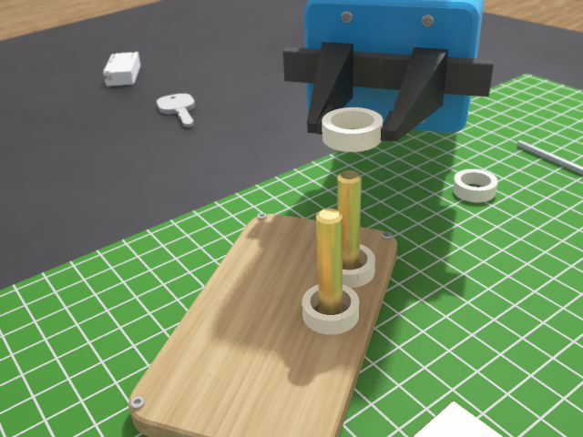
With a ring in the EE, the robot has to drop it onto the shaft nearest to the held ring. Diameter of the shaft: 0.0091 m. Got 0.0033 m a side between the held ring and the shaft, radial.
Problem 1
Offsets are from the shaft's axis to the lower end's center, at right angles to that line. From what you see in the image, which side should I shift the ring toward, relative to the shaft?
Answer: The left

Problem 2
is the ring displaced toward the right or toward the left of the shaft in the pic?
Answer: toward the right

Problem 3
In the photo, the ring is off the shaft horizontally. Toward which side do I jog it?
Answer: The left side
